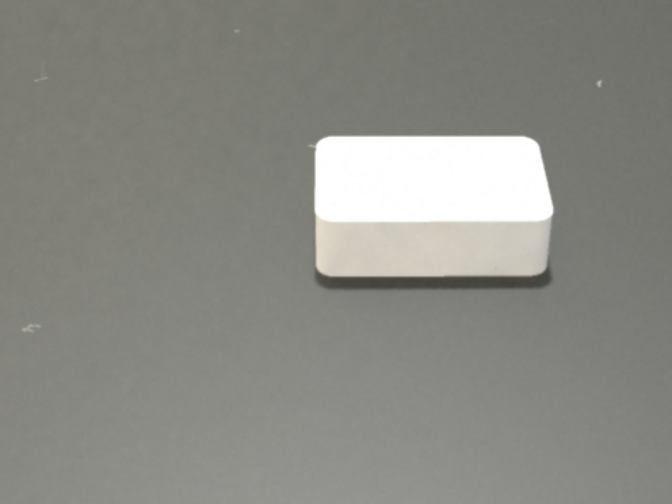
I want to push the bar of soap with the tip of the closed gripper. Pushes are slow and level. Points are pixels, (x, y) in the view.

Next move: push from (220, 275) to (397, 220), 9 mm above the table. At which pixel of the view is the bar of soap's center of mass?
(429, 204)

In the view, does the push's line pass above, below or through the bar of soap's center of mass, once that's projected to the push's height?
Through it

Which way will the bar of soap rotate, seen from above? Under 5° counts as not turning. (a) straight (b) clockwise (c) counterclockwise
a
